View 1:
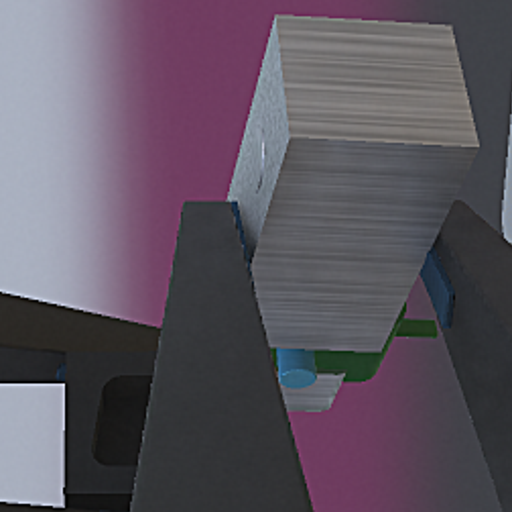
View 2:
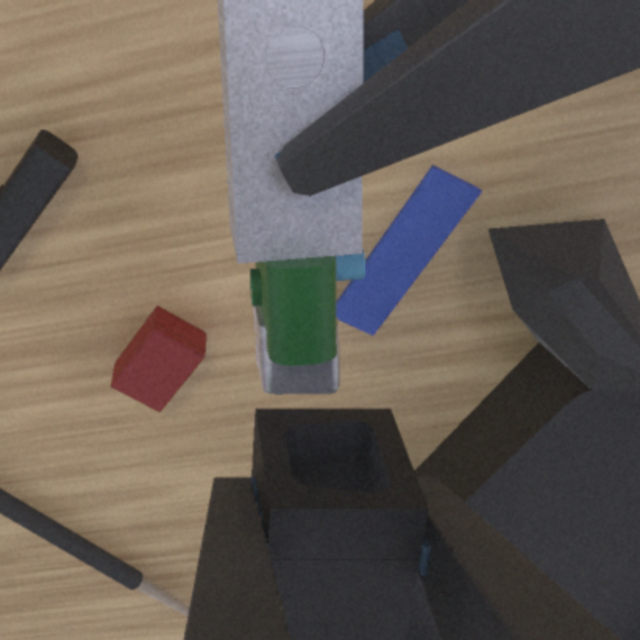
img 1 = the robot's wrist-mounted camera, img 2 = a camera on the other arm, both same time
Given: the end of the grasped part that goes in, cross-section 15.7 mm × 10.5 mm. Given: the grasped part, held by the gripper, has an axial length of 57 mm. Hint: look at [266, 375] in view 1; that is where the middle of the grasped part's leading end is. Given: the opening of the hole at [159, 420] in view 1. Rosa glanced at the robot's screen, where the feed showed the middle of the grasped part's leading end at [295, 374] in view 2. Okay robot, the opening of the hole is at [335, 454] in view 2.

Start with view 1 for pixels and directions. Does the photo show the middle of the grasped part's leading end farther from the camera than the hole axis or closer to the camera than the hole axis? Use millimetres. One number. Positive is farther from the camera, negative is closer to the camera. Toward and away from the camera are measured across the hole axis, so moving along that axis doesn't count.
6.5
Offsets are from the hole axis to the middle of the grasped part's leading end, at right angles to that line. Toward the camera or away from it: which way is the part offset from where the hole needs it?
Away
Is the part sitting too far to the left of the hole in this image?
No
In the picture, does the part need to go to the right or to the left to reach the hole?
It needs to go to the left.
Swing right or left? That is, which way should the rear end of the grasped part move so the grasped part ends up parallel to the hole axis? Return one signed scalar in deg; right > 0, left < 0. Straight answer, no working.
-4.3
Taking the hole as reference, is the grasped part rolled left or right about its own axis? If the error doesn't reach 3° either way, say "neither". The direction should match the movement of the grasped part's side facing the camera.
neither
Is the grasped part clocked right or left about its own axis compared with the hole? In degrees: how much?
0.0°
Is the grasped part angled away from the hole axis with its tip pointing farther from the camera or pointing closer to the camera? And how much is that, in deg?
5.8° closer
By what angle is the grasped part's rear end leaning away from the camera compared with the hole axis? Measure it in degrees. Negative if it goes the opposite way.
5.8
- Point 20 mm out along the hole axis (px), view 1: [164, 352]
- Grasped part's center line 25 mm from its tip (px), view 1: [306, 265]
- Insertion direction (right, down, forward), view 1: [0.00, 0.56, 0.83]
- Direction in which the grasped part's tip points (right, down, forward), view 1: [-0.09, 0.62, 0.78]
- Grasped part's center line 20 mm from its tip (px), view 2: [291, 237]
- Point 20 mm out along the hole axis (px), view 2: [349, 318]
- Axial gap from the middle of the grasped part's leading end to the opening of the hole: 4.7 mm
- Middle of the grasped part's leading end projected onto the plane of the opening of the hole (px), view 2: [293, 403]
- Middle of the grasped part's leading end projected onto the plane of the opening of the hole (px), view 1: [263, 390]
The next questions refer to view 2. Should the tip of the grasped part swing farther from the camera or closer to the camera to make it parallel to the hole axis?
Farther
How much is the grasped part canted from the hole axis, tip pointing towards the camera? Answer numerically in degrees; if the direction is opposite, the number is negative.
4.4
